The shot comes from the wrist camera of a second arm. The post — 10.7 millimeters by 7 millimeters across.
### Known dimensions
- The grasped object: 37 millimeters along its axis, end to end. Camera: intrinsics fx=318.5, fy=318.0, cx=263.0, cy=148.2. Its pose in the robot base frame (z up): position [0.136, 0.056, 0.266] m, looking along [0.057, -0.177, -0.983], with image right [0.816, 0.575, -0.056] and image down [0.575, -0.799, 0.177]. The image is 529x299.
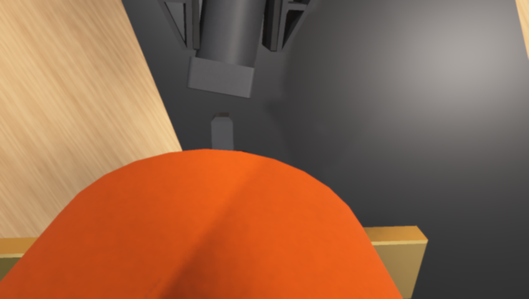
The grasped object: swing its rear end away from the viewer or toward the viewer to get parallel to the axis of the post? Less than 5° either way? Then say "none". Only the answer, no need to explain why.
none
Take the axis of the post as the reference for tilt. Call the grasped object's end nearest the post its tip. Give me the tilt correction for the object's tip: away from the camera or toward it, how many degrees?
Away from the camera, 3°
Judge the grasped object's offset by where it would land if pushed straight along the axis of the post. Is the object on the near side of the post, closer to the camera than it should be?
Yes
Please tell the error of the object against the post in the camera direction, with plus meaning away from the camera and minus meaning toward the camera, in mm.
-10.5 mm
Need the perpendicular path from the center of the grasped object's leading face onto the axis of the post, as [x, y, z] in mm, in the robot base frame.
[-2.1, 0.1, -10.2]
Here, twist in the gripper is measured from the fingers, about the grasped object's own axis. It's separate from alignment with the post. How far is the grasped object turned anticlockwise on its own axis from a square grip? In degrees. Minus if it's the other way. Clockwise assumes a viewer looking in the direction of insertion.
-13
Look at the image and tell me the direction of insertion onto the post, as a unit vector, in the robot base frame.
[0.55, -0.82, -0.13]
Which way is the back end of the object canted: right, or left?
It's canted right.
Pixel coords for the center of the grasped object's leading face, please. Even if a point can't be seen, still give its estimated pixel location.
(221, 91)
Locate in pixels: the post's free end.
(222, 114)
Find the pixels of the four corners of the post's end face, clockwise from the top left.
(216, 112), (229, 112), (228, 117), (215, 117)
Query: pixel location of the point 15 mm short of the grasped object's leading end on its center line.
(228, 40)
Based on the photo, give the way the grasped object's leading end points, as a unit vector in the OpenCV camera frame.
[-0.18, 0.96, 0.23]
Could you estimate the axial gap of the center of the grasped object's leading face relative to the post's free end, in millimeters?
9.5
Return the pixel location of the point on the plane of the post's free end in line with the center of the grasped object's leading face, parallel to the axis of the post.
(221, 121)
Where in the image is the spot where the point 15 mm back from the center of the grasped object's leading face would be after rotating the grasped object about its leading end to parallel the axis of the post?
(219, 39)
